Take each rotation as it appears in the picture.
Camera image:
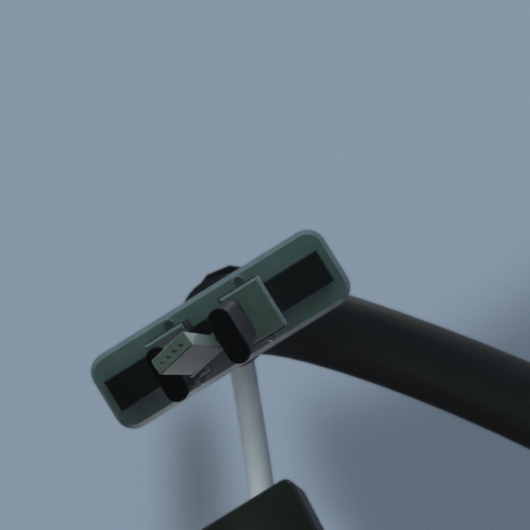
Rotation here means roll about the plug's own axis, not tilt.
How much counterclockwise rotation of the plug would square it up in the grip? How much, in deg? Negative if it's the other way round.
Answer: -8
